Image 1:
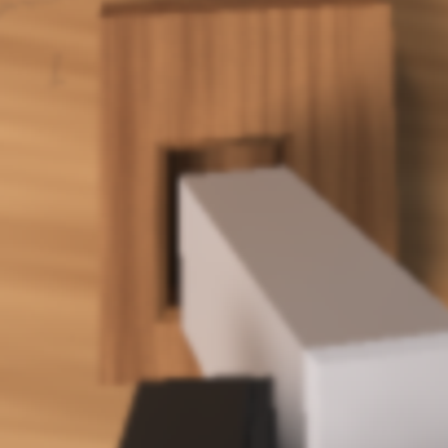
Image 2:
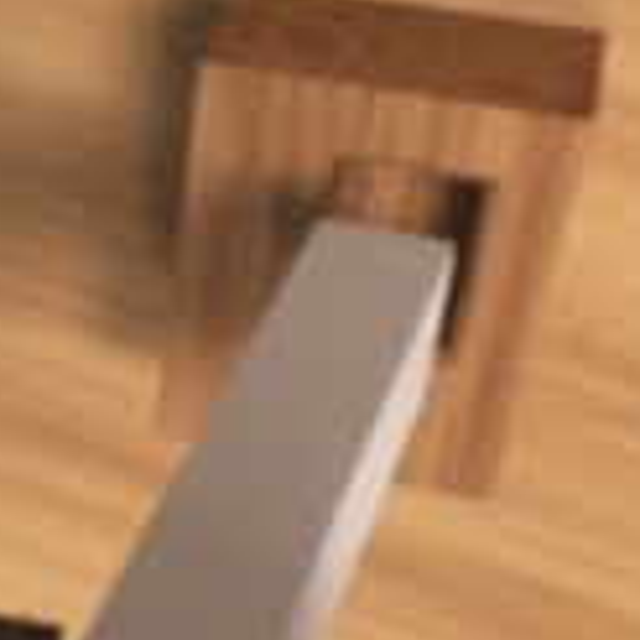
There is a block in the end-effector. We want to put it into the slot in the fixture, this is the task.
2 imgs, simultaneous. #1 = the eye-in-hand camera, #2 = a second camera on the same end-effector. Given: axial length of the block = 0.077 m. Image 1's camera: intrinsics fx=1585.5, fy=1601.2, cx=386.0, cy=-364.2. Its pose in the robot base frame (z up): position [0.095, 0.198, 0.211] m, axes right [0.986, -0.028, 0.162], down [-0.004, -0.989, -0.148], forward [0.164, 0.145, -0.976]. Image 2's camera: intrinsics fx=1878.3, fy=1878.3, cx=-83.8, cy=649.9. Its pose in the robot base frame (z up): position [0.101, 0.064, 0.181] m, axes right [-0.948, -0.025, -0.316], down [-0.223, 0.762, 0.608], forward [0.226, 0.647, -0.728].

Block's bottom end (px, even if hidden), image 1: [233, 245]
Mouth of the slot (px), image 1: [226, 227]
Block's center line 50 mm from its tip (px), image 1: [319, 362]
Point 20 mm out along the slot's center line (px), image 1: [237, 265]
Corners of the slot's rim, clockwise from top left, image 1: [166, 151], [283, 144], [286, 303], [167, 311]
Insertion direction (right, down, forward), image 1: [-0.16, 0.15, 0.98]
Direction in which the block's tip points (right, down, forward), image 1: [-0.25, 0.16, 0.96]
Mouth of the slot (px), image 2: [390, 261]
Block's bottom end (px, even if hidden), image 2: [374, 305]
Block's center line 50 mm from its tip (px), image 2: [230, 602]
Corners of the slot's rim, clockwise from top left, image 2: [333, 162], [486, 187], [445, 356], [303, 330]
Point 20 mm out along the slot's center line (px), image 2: [362, 359]
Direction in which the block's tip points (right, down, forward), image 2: [0.40, -0.60, 0.70]
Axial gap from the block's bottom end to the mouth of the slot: 10 mm
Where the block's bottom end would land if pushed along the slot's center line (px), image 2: [388, 260]
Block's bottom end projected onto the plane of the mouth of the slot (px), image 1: [228, 227]
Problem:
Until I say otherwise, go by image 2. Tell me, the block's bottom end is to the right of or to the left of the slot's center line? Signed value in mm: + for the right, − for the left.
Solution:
0
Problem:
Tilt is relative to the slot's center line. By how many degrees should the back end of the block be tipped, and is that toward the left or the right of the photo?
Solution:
5°, toward the right.
